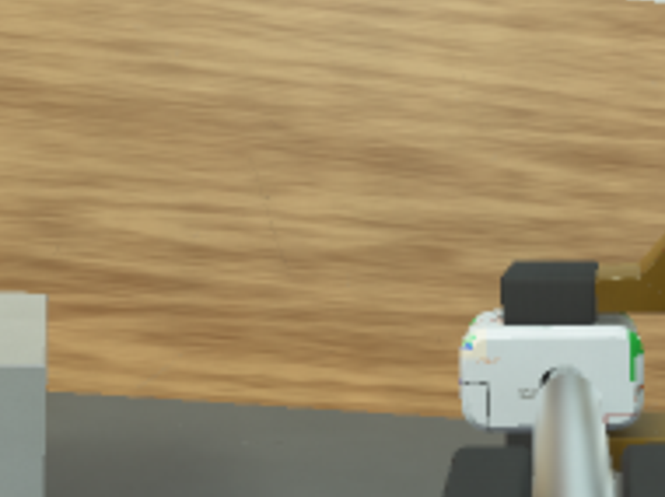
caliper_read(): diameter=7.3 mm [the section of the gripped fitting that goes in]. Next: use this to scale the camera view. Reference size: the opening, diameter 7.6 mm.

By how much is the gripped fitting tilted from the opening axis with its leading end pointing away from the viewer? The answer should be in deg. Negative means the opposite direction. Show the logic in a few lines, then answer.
Leading end at (566, 382)
30 mm back along its center line: (570, 444)
If it were straight, that would be at (567, 432)
The difference has a component of 13.0 px away from the viewer
At about 5.81 px/mm, that's 13.0 / 5.81 = 2.2 mm
Its tail end leans asin(2.2 / 30) = 4° that way, so its leading end points toward the viewer
Answer: -4

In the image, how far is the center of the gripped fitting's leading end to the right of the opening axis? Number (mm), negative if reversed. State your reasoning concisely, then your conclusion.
Leading end at (566, 382), opening at (558, 385)
Gap along the axis ≈ 10.7 mm
Pushed straight in, it lands at (566, 367)
Its miss has a component of 8.1 px to the right
Scale that way ≈ 4.88 px/mm
Offset = 8.1 / 4.88 = 1.7 mm
Answer: +1.7

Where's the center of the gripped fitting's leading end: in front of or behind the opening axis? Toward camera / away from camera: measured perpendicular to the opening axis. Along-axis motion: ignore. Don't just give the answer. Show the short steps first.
Leading end at (566, 382), opening at (558, 385)
Gap along the axis ≈ 10.7 mm
Pushed straight in, it lands at (566, 367)
Its miss has a component of 17.6 px toward the viewer
Scale that way ≈ 4.71 px/mm
Offset = 17.6 / 4.71 = 3.7 mm
Answer: In front
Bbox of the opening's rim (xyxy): [539, 367, 576, 402]
